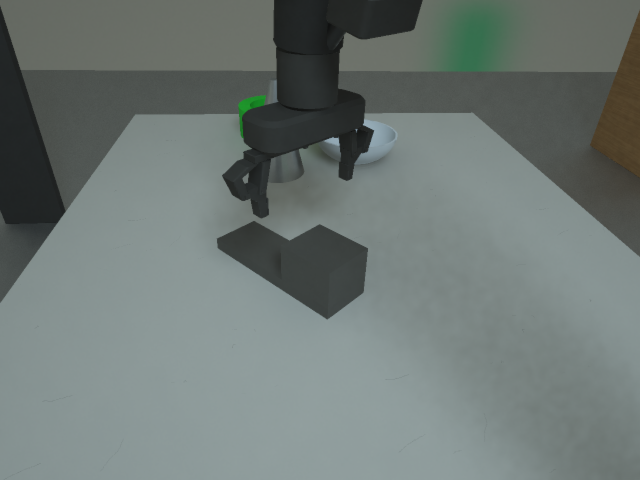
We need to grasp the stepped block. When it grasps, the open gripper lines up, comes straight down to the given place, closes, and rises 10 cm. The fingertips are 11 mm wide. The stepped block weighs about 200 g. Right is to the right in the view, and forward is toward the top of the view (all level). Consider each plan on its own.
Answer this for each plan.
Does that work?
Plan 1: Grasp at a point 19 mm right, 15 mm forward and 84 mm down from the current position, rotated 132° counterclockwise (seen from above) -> No.
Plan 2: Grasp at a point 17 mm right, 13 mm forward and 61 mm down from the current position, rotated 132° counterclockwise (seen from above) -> No.
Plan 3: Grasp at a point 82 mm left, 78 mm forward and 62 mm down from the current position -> No.
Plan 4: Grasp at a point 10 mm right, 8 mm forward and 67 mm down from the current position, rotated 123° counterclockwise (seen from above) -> No.
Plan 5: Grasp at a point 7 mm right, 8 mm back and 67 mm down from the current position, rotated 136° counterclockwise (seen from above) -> No.
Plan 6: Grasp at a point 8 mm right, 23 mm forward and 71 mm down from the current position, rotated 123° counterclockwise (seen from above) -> No.
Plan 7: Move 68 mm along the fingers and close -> Yes.
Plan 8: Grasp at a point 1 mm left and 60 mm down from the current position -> Yes.
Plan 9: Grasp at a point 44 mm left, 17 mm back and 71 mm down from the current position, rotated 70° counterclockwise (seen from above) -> No.
